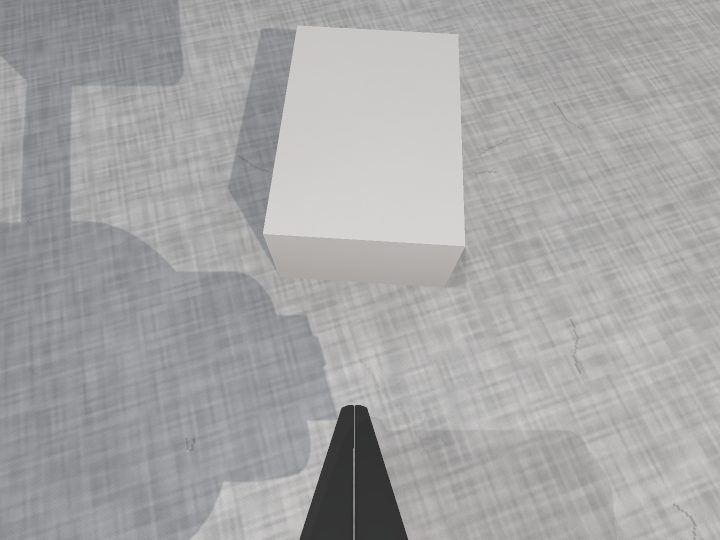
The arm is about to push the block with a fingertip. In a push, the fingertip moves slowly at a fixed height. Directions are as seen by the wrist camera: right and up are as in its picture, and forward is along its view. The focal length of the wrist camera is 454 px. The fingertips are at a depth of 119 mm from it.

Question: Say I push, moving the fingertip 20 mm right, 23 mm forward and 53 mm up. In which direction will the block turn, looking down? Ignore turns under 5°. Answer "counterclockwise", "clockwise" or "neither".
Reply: counterclockwise

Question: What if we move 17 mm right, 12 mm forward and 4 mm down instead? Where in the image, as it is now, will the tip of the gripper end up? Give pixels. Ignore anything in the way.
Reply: (413, 414)
